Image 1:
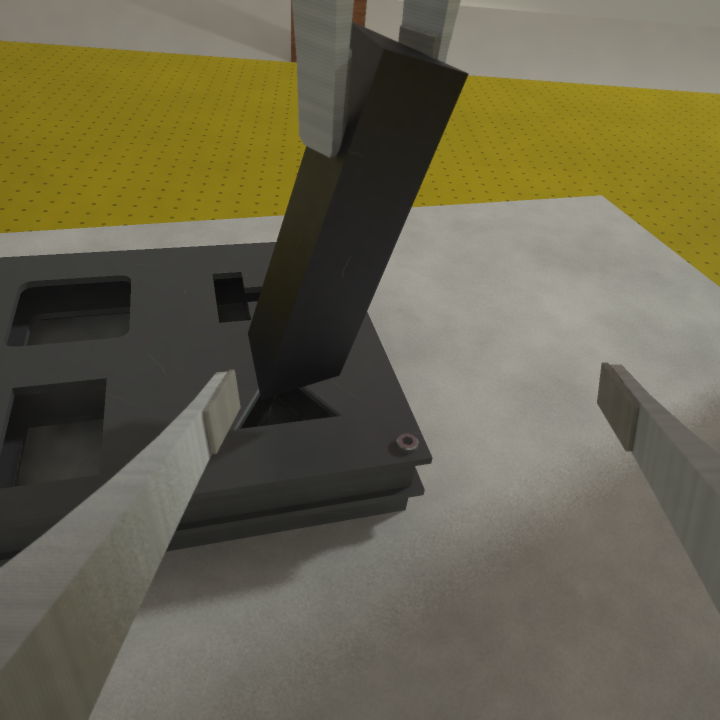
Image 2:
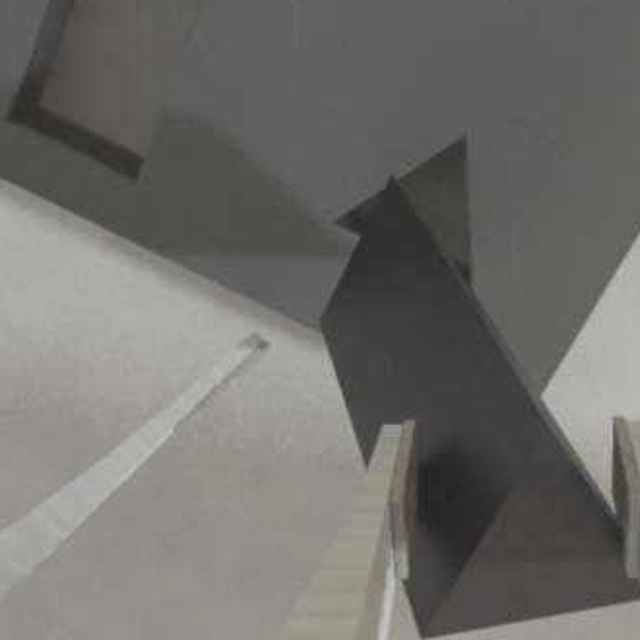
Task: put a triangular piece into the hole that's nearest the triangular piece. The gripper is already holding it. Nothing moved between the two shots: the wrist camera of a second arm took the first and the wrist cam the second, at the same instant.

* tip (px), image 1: (283, 368)
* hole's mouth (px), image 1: (283, 400)
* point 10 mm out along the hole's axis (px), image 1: (283, 374)
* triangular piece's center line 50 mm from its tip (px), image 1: (347, 192)
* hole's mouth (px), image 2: (420, 219)
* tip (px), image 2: (397, 267)
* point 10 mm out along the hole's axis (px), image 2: (417, 235)
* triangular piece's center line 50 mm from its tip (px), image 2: (473, 415)
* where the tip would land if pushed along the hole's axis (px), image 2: (405, 239)
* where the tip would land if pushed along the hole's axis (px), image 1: (283, 412)

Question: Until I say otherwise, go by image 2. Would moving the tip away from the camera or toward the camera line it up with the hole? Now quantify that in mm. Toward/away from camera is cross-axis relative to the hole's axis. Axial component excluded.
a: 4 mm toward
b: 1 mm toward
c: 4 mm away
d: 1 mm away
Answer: a

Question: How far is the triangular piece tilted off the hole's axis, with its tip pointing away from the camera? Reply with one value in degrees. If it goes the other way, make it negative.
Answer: -1

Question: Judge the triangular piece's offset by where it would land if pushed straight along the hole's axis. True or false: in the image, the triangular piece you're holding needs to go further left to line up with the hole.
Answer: False

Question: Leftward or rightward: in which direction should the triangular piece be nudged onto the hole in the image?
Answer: Rightward

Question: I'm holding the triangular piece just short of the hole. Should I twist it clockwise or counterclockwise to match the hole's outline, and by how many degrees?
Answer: Clockwise, 29 degrees.

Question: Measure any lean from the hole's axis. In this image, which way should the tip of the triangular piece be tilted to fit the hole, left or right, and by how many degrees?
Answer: Right, 17 degrees

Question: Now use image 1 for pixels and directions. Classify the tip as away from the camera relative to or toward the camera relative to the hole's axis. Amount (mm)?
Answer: toward, 5 mm

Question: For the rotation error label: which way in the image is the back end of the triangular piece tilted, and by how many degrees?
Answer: Right, 16°

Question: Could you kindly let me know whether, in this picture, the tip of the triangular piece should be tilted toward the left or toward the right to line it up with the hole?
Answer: The tip should be tilted toward the right.
